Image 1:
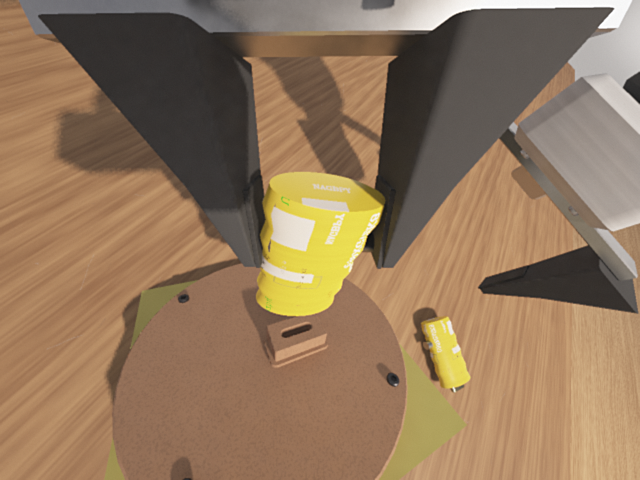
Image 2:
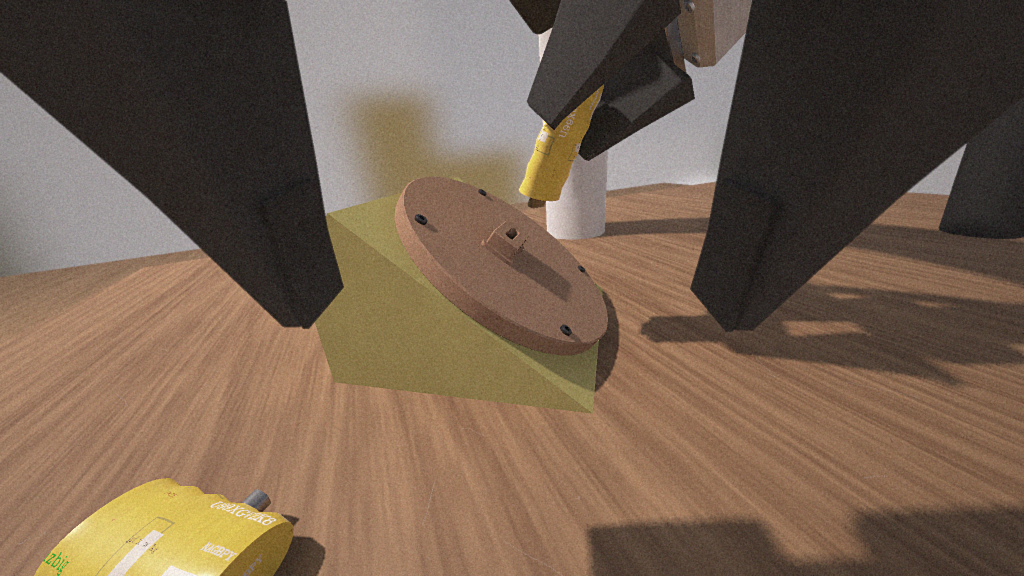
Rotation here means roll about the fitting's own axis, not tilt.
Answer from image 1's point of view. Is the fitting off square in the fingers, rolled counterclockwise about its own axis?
Yes
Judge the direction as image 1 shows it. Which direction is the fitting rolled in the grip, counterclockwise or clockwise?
Counterclockwise
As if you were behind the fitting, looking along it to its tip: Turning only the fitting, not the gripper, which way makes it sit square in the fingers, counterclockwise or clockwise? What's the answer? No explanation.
Clockwise
